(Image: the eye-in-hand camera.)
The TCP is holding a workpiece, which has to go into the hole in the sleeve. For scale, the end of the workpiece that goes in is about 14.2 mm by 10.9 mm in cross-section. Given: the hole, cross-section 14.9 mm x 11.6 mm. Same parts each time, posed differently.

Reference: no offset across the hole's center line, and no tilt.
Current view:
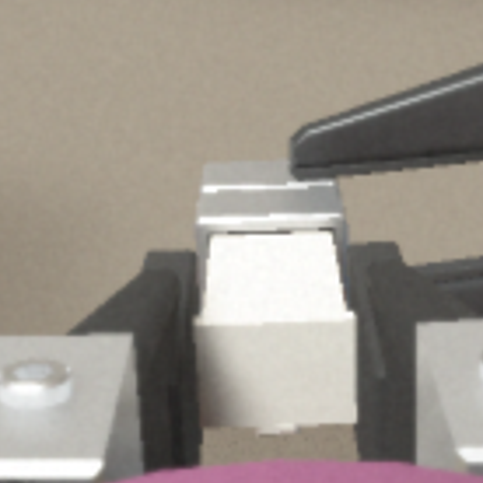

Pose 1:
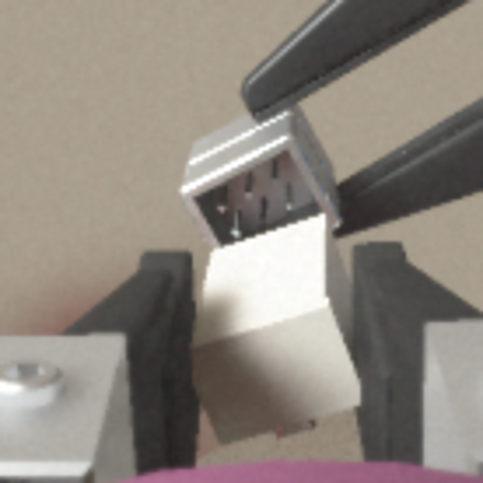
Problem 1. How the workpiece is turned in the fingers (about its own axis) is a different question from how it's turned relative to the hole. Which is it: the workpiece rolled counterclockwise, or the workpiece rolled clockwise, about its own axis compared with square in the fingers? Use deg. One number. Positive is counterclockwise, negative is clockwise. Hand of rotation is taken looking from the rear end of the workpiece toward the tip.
18
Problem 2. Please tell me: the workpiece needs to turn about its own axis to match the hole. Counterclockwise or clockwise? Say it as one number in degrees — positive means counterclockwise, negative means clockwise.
8
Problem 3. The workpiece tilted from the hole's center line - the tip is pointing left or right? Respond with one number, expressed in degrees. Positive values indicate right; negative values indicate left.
2

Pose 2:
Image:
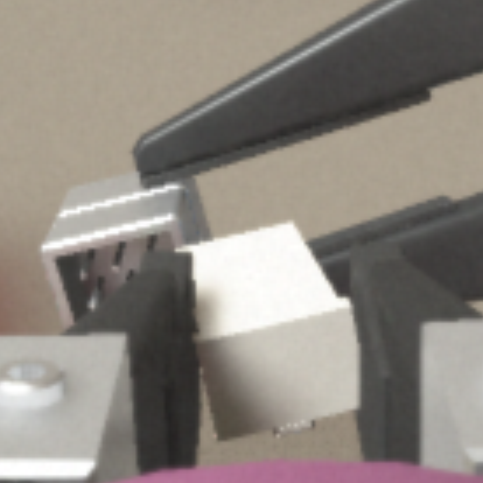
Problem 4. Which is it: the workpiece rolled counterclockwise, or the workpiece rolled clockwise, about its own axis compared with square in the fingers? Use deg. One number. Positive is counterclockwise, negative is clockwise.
9
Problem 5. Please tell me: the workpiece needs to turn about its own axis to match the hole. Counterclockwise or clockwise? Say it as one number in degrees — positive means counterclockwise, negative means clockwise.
4
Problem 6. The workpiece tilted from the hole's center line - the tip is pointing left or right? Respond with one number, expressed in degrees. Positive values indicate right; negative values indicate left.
-9
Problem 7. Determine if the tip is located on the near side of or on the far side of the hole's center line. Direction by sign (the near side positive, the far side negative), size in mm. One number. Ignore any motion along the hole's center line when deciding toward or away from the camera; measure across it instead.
5.0

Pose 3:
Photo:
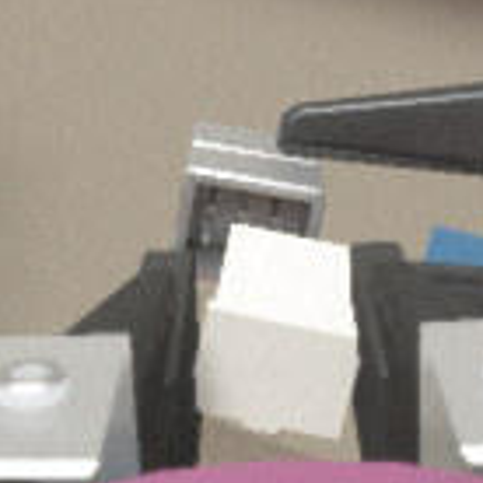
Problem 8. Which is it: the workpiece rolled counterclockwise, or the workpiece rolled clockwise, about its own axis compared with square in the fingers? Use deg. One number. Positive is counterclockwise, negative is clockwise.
-14
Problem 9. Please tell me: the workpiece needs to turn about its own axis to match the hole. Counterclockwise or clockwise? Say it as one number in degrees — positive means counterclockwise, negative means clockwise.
2
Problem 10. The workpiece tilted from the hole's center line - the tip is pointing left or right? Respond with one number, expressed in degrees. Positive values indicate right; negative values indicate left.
3
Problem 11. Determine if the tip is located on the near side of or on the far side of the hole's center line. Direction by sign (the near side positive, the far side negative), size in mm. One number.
-2.0

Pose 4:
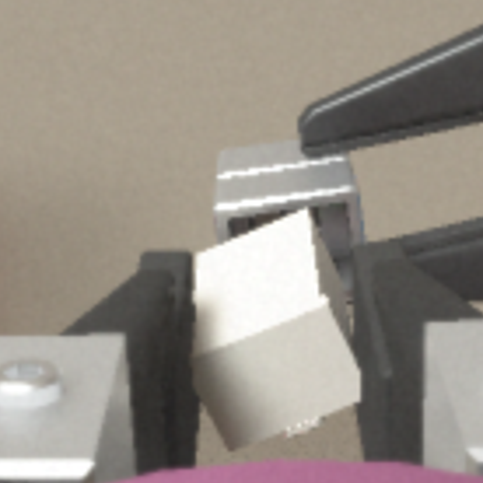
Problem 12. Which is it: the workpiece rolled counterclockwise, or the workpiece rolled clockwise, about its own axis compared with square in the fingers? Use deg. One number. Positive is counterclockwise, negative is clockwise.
22
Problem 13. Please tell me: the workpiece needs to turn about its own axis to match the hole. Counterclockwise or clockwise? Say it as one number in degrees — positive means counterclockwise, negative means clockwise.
-16
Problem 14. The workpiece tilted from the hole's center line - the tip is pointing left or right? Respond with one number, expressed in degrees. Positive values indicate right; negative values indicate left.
0
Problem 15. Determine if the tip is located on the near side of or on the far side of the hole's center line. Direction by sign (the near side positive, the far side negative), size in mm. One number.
0.2

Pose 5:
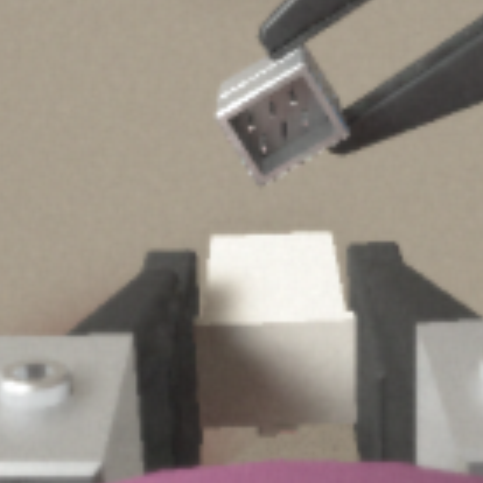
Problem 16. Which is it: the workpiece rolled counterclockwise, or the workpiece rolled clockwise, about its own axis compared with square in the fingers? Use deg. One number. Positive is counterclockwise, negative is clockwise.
0
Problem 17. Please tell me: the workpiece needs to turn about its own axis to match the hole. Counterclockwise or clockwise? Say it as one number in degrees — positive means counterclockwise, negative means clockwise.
29
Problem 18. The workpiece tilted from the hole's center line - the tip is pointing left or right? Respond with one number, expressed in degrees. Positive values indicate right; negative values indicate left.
0
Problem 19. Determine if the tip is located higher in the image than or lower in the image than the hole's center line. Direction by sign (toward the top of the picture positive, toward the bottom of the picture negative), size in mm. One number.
-3.1
